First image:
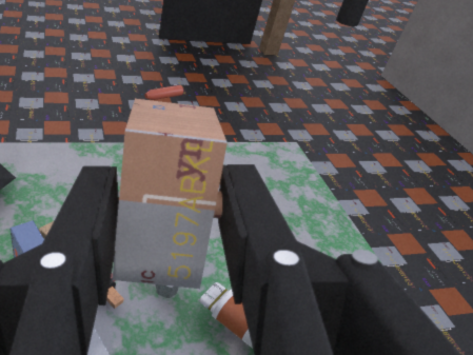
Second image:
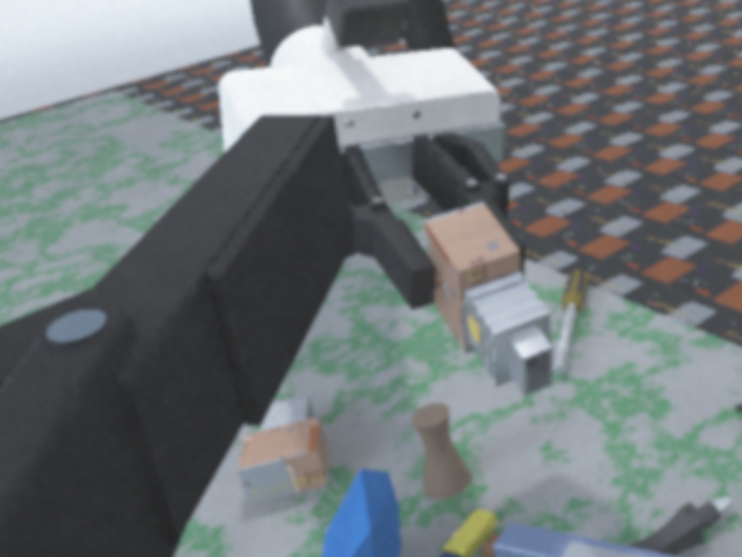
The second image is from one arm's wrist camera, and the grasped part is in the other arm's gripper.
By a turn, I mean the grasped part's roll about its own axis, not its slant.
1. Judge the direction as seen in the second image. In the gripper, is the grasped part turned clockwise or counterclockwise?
Counterclockwise
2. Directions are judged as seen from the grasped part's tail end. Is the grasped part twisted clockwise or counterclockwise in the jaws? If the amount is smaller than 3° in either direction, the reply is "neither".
Clockwise
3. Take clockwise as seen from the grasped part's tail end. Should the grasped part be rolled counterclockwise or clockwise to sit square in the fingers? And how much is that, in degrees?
Counterclockwise, 8°
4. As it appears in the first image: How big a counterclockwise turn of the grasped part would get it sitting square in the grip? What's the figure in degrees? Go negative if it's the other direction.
8
